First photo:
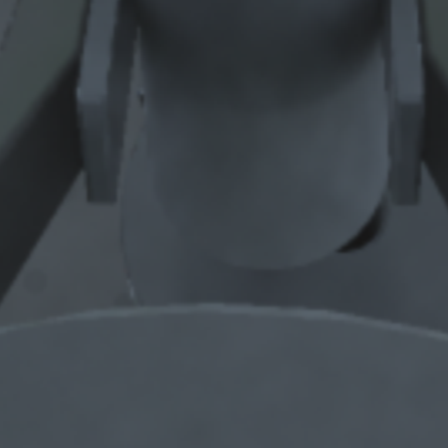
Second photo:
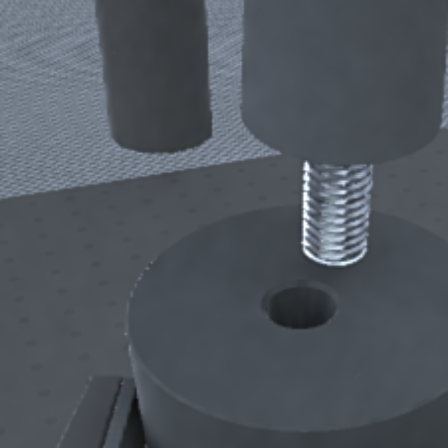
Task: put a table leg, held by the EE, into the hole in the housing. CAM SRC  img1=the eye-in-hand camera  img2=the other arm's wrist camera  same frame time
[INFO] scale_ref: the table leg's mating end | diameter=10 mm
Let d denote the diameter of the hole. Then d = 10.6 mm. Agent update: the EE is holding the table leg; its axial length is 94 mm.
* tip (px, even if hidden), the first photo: (273, 227)
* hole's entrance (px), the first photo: (342, 210)
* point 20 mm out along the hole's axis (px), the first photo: (348, 154)
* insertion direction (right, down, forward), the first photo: [0.00, 0.49, 0.87]
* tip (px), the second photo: (334, 248)
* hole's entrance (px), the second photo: (301, 303)
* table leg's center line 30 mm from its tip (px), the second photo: (344, 64)
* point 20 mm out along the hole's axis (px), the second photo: (296, 187)
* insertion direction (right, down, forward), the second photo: [0.00, 0.74, 0.67]
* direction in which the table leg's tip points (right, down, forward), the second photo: [-0.05, 0.72, 0.69]
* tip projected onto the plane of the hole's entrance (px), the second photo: (334, 271)
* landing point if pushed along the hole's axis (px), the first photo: (273, 238)

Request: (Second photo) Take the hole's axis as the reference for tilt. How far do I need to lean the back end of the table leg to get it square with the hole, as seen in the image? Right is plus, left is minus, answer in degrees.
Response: -3°

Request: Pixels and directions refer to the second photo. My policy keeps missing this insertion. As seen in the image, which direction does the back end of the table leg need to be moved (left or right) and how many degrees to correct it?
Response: Left, 3 degrees

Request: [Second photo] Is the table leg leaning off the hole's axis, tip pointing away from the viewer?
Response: yes

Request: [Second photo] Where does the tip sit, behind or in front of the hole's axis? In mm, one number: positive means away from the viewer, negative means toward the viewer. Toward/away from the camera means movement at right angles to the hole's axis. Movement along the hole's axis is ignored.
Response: 8.1

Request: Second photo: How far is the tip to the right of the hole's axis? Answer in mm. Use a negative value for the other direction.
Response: 5.3

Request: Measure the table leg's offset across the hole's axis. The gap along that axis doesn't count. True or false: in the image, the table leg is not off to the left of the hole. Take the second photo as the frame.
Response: True
